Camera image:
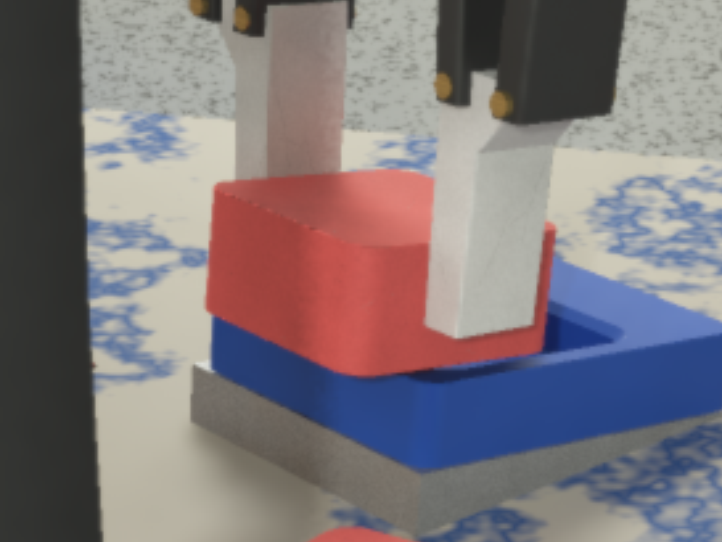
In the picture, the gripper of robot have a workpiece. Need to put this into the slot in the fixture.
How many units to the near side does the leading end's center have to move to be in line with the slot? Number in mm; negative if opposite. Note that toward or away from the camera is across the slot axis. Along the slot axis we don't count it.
-22.5

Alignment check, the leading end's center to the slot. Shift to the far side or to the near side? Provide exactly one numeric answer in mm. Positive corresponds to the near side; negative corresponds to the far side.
-22.5

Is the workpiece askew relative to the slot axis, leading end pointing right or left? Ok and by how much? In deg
Left, 1°

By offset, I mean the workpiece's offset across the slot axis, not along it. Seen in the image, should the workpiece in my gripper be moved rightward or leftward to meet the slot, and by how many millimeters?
Rightward, 15.4 mm

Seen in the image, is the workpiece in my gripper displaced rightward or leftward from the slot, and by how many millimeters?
Leftward, 15.4 mm

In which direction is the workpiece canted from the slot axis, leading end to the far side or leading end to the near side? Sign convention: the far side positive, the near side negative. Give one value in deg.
-1
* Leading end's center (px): [373, 328]
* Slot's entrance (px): [452, 317]
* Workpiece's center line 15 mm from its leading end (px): [381, 253]
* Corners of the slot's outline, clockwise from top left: [274, 298], [467, 270], [630, 335], [436, 369]
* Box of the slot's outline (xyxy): [274, 270, 630, 369]
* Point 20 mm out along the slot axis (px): [460, 221]
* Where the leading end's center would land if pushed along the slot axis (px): [372, 343]
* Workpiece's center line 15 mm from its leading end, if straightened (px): [379, 253]
